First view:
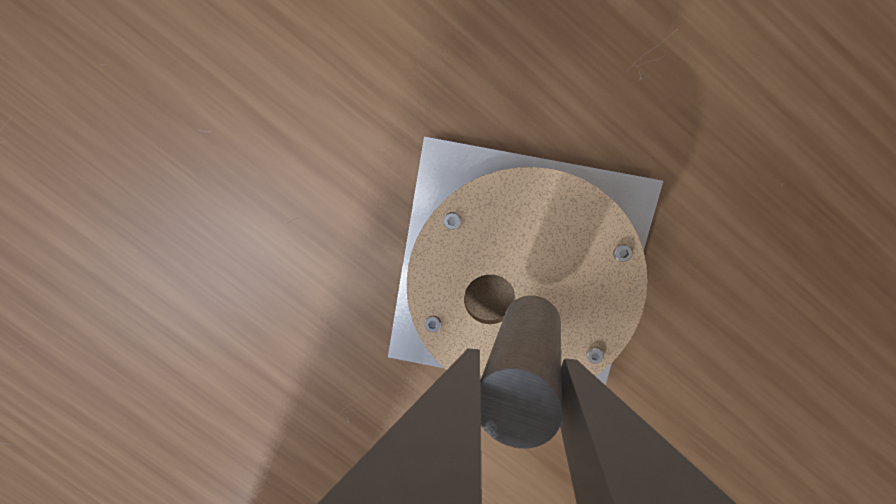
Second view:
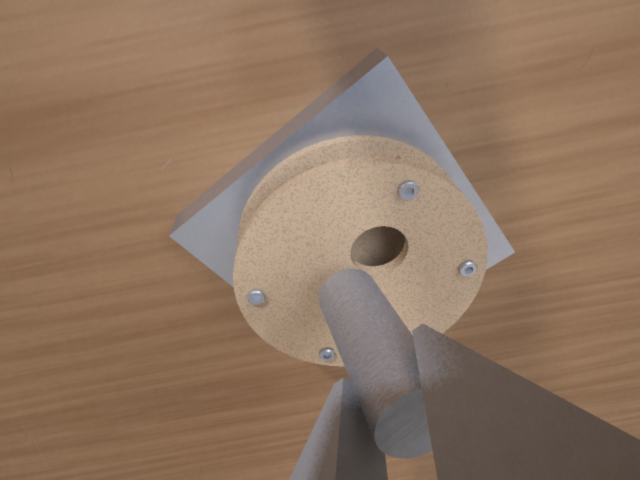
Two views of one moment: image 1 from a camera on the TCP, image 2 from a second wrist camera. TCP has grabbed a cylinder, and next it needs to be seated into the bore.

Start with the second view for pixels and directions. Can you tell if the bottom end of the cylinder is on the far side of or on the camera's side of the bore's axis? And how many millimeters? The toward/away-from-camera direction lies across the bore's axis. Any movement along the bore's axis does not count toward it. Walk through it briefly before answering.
The second view: tip at (347, 295), bore at (379, 251)
The first view: tip at (532, 321), bore at (489, 299)
Let g be the gap along the axis, d the offset away from the second view's camera, and s the offset to the right in the second view
s ≈ -14.5 mm
In the second view it looks 10.4 mm out along the axis: 0.61 g + 0.79 d + 0.06 s = 10.4
In the first view it looks 10.3 mm out along the axis: 0.3 g - 0.69 d - 0.65 s = 10.3
Solving: g = 12.9 mm, d = 4.3 mm
=> 4.3 mm to the far side
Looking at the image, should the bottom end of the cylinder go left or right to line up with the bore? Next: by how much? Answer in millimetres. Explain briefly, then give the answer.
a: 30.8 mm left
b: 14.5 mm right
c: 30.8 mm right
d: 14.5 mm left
Tip at (347, 295), bore at (379, 251)
Gap along the axis ≈ 12.8 mm
Pushed straight in, it lands at (342, 271)
Its miss has a component of 41.0 px left
Scale that way ≈ 2.83 px/mm
Offset = 41.0 / 2.83 = 14.5 mm
=> b
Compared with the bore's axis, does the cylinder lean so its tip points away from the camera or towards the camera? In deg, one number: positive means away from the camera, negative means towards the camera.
8
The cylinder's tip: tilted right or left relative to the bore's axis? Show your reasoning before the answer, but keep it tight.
Tip at (347, 295)
50 mm back along its center line: (408, 406)
If it were straight, that would be at (378, 435)
The difference has a component of 36.9 px right
At about 4.33 px/mm, that's 36.9 / 4.33 = 8.5 mm
Its rear end leans asin(8.5 / 50) = 10° that way, so its tip points left
=> Left
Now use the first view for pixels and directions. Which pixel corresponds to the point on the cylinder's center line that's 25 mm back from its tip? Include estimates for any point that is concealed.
(526, 351)
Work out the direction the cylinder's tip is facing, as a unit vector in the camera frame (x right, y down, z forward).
[0.27, -0.19, 0.94]
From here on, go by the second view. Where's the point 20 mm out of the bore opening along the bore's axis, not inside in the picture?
(392, 287)
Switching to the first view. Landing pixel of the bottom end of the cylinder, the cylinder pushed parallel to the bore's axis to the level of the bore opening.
(526, 310)
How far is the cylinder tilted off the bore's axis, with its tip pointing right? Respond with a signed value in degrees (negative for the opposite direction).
12
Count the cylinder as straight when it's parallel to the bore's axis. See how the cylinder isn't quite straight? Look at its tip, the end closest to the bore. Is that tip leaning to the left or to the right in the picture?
Right
